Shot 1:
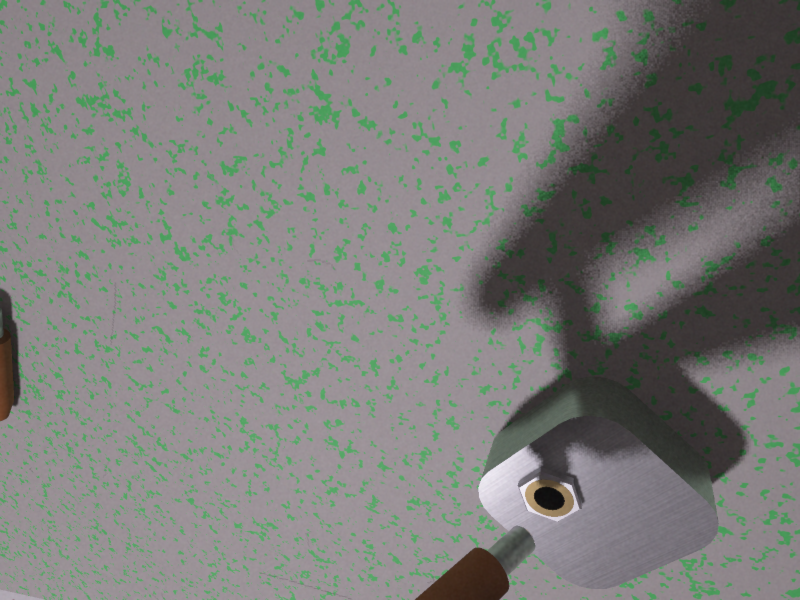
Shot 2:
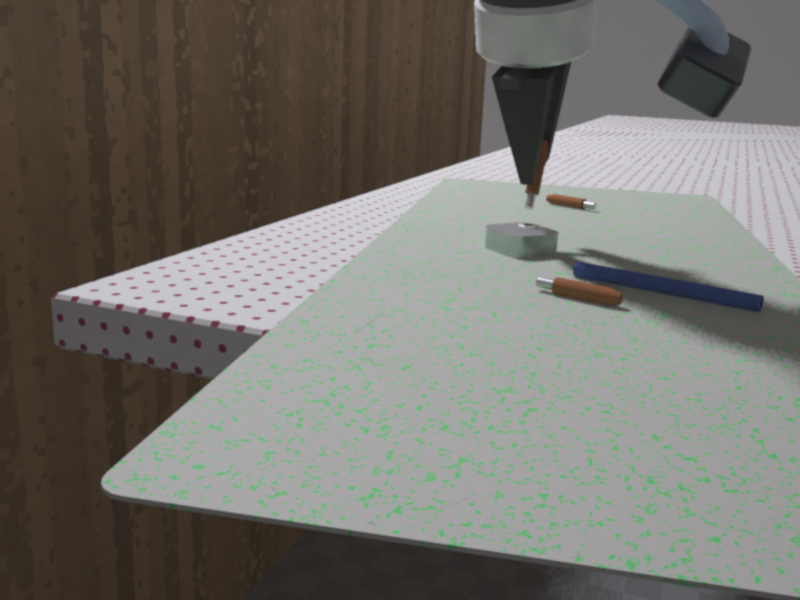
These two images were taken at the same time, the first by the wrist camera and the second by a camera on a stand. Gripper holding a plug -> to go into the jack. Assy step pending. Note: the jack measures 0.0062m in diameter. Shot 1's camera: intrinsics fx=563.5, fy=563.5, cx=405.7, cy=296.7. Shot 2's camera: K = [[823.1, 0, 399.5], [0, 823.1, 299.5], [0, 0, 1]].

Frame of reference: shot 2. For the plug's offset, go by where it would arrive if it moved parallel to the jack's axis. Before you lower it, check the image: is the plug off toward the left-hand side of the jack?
Yes
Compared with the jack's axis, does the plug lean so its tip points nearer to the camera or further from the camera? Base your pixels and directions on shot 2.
nearer
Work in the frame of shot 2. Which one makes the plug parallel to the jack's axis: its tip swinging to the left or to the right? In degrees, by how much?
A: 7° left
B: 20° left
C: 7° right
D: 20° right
C
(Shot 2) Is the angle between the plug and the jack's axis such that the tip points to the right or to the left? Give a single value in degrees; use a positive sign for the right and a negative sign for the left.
-7
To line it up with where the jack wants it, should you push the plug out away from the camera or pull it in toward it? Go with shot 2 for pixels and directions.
Pull in
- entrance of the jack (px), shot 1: (549, 498)
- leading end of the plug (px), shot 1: (526, 536)
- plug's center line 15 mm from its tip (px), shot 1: (474, 584)
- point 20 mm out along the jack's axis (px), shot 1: (536, 581)
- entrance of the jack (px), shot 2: (528, 224)
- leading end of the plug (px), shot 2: (528, 209)
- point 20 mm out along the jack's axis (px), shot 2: (531, 193)
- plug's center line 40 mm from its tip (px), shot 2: (540, 151)
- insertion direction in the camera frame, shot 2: [-0.04, 0.96, 0.28]
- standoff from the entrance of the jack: 9.5 mm
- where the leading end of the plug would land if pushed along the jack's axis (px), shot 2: (527, 223)
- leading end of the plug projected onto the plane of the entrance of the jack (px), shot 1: (532, 500)
